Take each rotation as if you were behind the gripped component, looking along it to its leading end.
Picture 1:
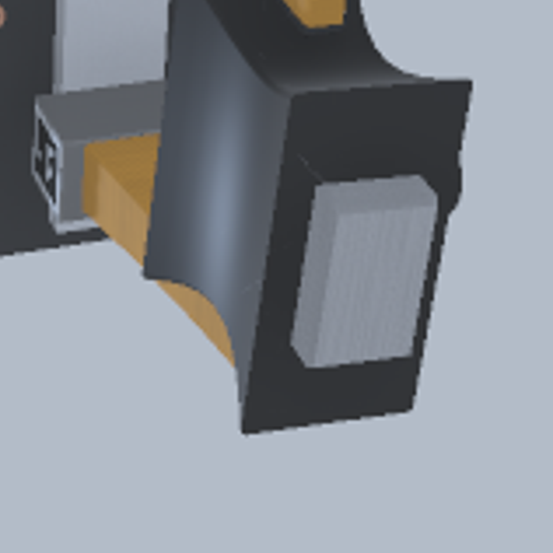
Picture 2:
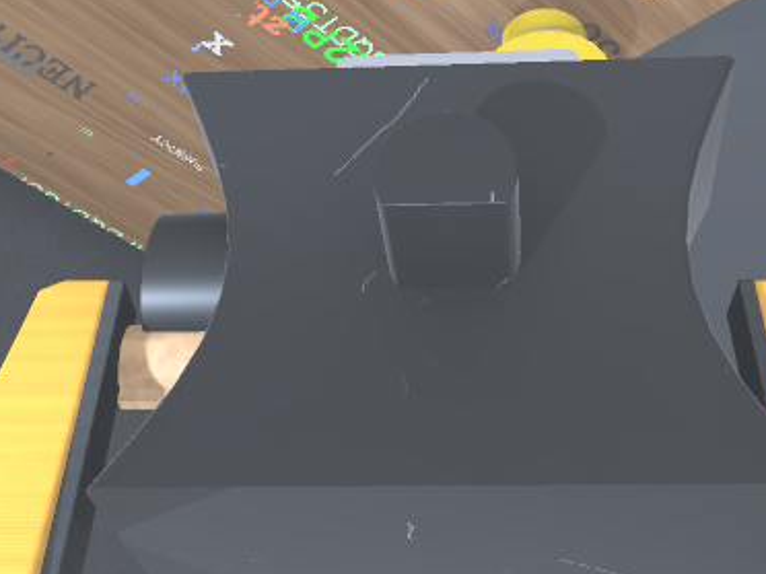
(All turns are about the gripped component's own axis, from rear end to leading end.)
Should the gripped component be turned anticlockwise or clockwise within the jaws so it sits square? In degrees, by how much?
clockwise, 4°
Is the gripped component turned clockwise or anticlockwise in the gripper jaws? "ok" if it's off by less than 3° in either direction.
anticlockwise
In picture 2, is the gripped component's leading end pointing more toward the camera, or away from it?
away
